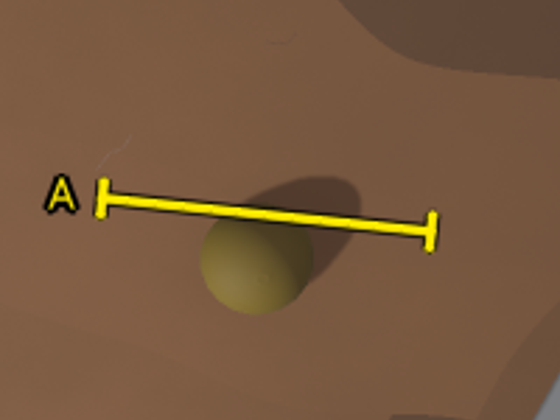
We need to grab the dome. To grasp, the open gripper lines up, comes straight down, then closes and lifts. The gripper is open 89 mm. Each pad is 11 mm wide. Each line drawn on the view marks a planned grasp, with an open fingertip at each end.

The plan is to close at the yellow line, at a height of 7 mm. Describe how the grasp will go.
It slips out as the fingers close.
